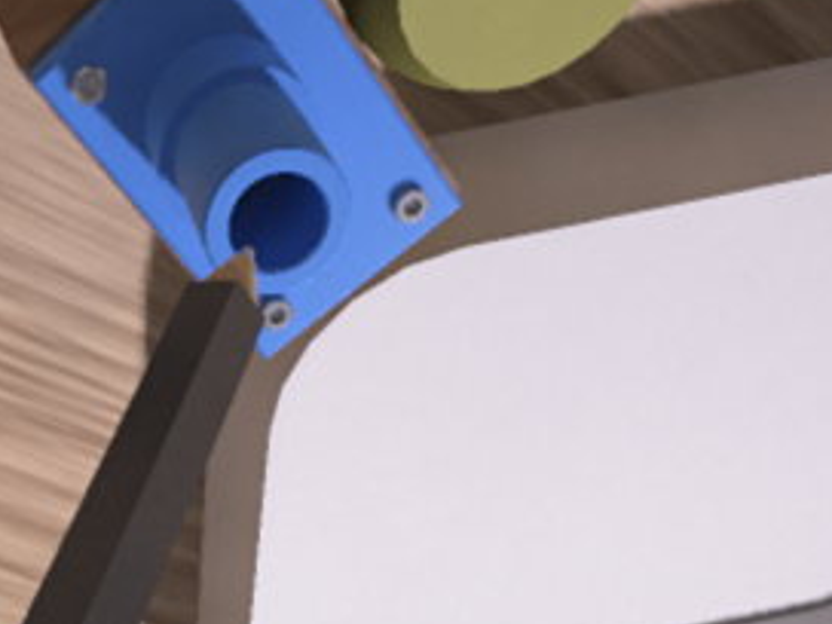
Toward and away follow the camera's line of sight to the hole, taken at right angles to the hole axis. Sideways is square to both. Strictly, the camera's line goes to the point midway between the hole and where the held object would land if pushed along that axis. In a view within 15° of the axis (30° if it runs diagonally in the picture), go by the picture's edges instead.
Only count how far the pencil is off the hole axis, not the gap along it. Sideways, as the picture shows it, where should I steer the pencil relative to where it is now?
Further right
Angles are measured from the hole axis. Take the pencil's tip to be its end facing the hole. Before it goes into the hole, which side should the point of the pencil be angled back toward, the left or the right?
It should be angled back toward the left.
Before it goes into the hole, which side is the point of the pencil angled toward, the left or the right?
It's angled toward the right.
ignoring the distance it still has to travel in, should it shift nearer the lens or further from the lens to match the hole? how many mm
further from the lens, 3.3 mm
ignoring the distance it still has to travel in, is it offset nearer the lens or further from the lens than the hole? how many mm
nearer the lens, 3.3 mm
